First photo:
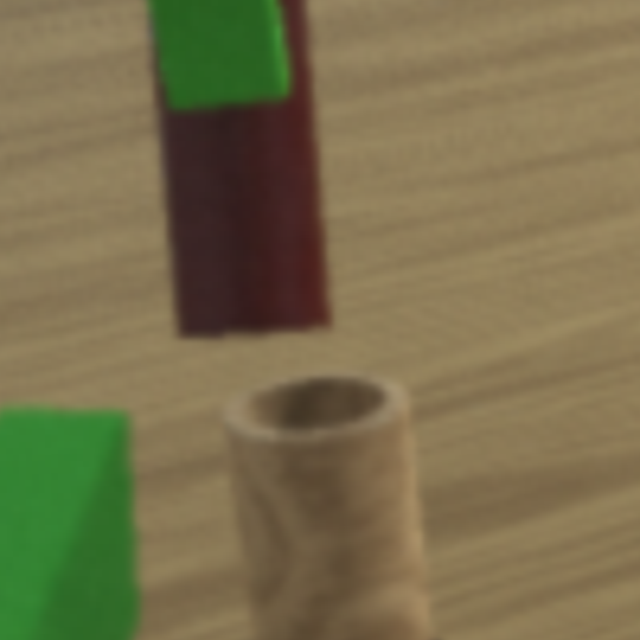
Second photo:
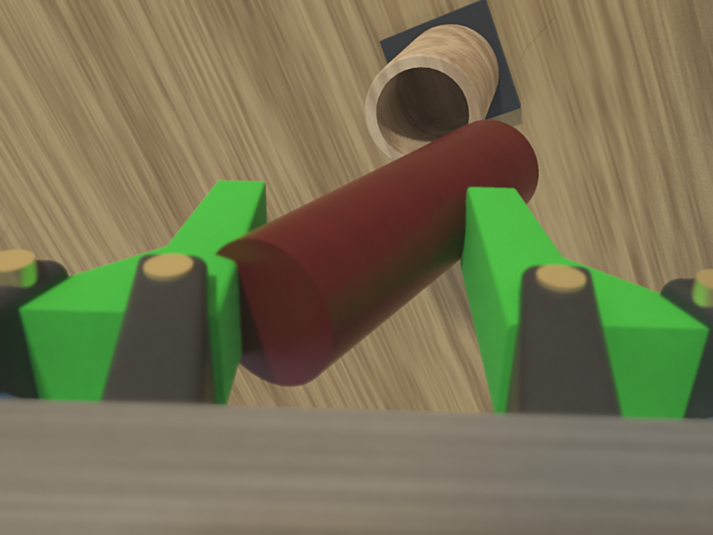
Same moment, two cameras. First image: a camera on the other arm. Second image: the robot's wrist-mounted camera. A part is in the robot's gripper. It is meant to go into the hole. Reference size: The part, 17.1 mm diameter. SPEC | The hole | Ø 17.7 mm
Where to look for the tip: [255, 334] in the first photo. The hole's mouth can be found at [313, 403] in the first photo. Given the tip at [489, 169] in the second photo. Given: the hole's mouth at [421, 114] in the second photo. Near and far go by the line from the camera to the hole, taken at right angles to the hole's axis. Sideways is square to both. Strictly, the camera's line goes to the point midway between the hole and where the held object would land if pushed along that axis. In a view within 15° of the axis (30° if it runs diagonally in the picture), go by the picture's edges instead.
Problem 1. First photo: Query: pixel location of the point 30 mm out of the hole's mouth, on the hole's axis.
[282, 152]
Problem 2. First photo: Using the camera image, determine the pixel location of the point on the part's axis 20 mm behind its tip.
[239, 146]
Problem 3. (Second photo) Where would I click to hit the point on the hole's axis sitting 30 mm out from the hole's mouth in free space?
[387, 165]
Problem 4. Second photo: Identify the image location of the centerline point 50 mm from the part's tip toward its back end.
[322, 278]
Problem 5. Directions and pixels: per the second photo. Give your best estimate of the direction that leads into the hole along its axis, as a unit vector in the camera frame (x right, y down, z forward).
[0.25, -0.43, 0.87]
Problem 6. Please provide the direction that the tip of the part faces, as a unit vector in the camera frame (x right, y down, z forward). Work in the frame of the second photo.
[0.53, -0.35, 0.77]
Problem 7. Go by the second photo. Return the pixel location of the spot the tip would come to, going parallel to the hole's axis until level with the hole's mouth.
[497, 145]
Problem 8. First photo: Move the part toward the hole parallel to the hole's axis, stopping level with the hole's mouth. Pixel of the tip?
[271, 452]
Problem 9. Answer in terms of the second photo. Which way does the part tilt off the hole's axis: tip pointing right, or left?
right
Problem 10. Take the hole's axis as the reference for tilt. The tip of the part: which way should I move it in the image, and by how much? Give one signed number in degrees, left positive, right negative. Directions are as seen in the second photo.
17°
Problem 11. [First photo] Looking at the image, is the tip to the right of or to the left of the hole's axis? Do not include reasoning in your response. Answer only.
left
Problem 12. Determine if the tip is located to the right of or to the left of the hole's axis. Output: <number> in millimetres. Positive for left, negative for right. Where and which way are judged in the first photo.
+5.6
